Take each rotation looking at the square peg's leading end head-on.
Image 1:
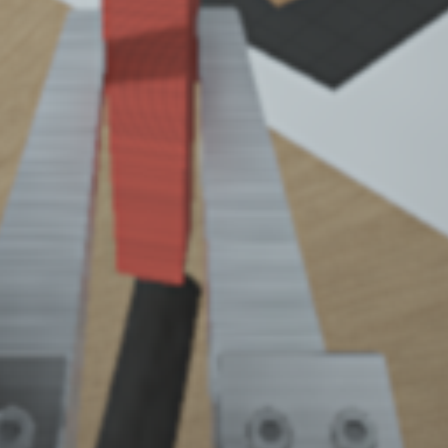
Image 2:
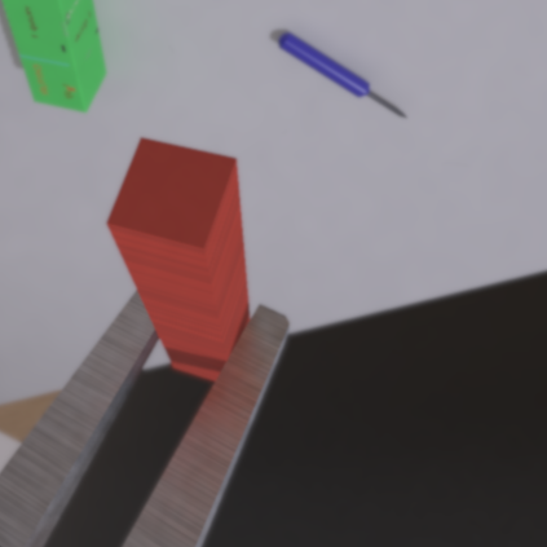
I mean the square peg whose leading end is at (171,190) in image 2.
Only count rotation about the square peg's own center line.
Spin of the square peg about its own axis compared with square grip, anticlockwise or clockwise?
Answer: anticlockwise
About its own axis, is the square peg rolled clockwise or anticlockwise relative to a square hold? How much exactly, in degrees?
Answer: anticlockwise, 9.9°
